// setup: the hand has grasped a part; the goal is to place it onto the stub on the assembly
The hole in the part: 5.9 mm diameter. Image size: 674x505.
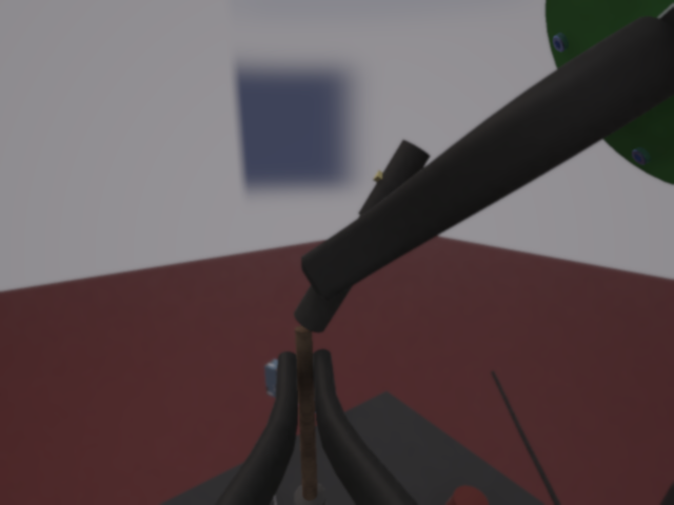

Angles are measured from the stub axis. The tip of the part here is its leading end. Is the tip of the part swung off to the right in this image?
No.
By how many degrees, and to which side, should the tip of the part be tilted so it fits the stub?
31° to the right
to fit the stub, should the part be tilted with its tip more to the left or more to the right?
right
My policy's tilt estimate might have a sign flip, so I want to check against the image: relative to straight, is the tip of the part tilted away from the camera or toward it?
The tip is tilted away from the camera.
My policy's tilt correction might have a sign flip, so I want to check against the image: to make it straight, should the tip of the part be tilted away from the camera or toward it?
The tip should be tilted toward the camera.
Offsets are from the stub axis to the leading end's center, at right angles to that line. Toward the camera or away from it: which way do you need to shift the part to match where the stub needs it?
Away
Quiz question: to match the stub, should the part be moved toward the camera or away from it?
Away from it
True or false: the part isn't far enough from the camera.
True
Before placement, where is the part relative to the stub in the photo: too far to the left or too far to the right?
It's too far to the right.
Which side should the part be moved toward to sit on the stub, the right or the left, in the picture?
left
